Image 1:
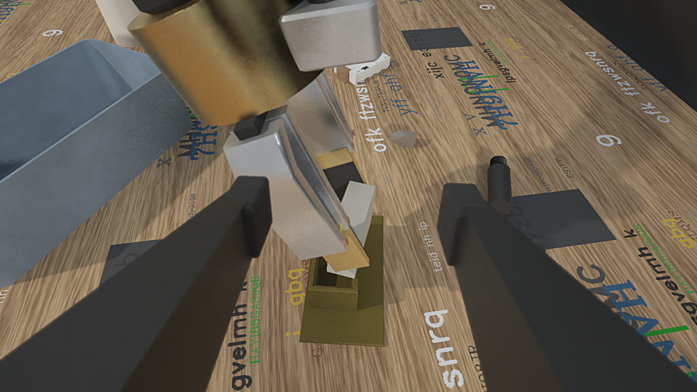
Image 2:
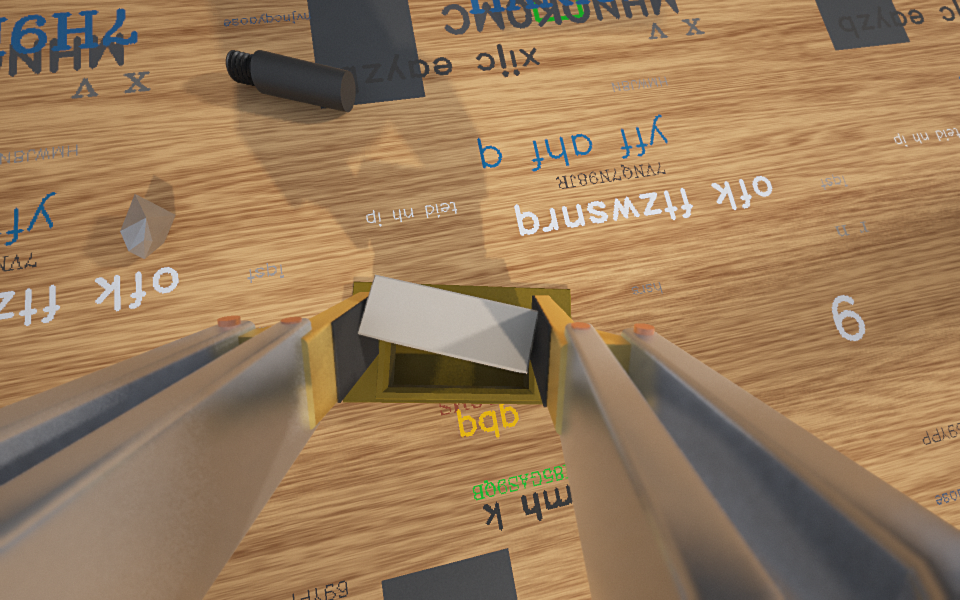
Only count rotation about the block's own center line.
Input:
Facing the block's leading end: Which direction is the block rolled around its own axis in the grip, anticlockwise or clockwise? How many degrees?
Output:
Anticlockwise, 11.7 deg
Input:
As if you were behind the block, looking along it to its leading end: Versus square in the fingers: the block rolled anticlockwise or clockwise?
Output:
Clockwise
